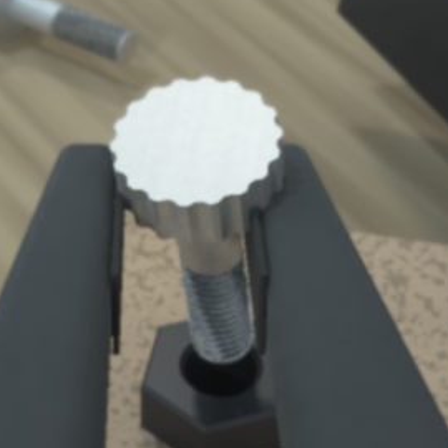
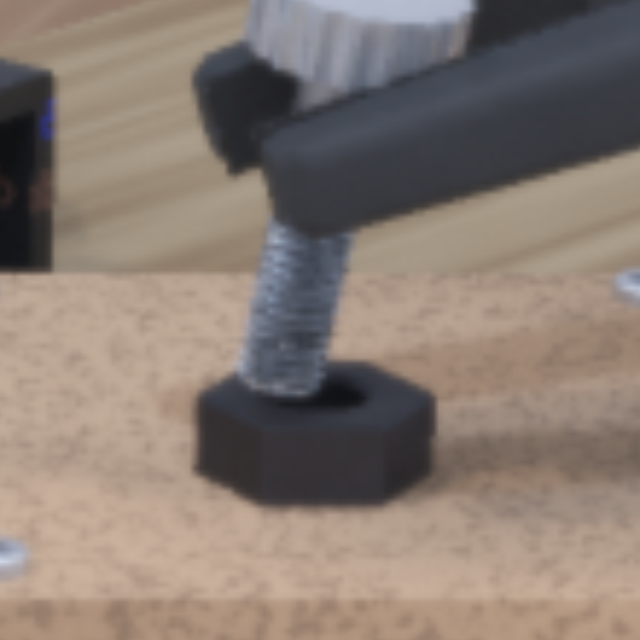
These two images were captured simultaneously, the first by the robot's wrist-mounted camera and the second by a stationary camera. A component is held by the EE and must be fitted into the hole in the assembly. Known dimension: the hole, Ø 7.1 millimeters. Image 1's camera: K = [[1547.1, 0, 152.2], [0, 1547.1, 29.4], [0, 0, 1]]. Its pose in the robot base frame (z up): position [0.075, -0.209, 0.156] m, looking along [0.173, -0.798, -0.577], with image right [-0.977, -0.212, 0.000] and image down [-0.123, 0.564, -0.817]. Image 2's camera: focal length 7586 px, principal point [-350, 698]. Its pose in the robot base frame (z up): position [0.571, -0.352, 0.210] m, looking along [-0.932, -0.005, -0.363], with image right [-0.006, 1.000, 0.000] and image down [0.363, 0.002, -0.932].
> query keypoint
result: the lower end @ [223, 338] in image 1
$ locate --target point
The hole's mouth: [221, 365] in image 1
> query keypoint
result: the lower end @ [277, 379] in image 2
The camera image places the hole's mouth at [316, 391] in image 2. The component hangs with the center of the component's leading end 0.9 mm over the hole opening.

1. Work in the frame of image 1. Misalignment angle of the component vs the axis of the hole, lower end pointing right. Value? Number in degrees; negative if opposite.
5.8

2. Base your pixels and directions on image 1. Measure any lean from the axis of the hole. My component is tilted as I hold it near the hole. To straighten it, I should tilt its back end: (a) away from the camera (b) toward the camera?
a

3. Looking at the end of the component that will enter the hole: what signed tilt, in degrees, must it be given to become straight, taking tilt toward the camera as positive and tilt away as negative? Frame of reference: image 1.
8.8°

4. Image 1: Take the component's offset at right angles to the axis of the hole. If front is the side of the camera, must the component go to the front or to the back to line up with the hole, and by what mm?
To the front, 2.6 mm.

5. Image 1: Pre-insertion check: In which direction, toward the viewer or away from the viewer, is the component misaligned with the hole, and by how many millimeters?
Away from the viewer, 2.6 mm
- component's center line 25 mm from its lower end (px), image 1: [199, 167]
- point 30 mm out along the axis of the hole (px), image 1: [230, 118]
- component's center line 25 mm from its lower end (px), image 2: [354, 34]
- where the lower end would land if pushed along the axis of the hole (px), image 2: [277, 392]
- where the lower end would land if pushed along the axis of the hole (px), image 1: [222, 345]
